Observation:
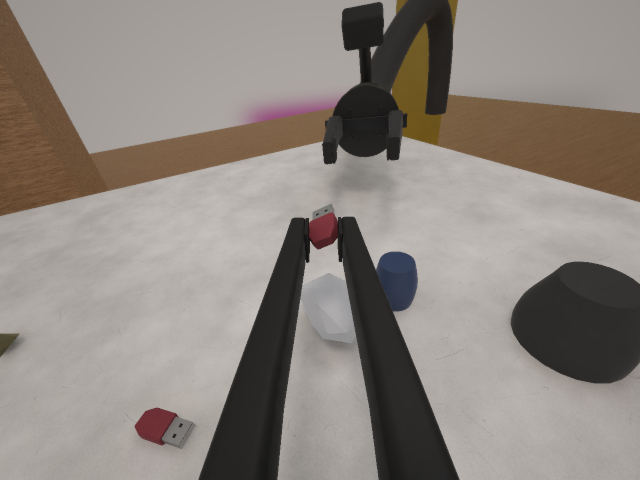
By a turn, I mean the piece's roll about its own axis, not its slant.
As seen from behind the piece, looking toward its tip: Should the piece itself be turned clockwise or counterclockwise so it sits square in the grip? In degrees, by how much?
Clockwise, 26°
